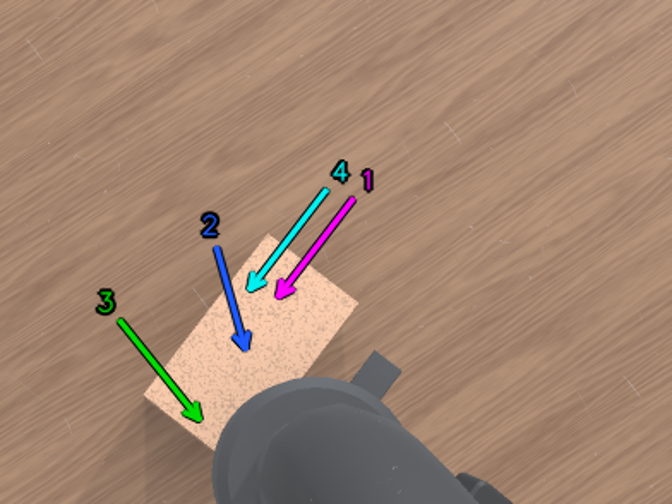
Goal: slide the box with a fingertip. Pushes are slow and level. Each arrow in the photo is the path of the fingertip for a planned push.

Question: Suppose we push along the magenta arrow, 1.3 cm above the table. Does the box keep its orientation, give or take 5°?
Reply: Yes.
